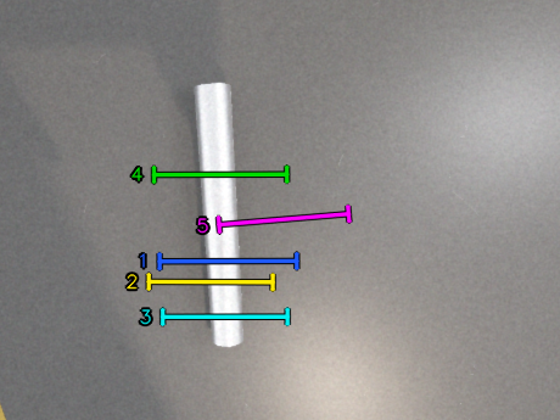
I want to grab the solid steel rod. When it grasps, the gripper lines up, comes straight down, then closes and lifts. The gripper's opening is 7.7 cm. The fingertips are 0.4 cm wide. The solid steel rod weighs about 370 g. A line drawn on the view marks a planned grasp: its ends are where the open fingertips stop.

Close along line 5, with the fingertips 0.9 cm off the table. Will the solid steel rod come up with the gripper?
No
